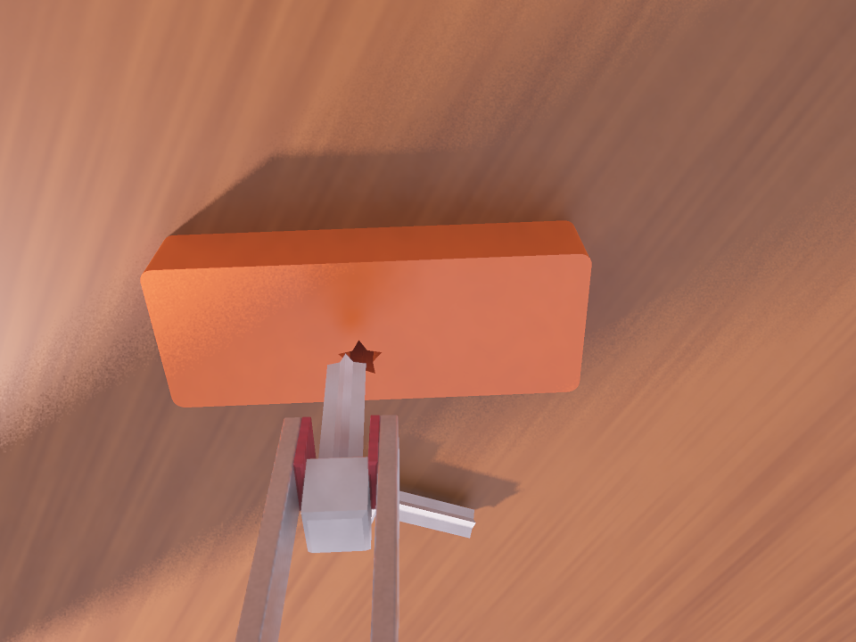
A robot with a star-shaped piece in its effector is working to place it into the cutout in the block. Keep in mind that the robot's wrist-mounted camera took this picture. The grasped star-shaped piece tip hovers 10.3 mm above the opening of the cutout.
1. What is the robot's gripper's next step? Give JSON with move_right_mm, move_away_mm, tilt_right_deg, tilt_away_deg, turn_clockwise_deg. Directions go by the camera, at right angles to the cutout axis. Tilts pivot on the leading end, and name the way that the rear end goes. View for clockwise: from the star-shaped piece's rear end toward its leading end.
{"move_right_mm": 2.9, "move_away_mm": 4.2, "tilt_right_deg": -2, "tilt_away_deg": -6, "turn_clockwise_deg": -1}
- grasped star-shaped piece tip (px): (347, 368)
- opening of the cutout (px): (360, 359)
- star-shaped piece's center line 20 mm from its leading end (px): (343, 434)
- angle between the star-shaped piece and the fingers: 7°
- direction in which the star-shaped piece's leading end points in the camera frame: [-0.05, -0.62, 0.78]
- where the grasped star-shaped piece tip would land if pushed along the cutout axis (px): (349, 343)
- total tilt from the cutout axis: 6°
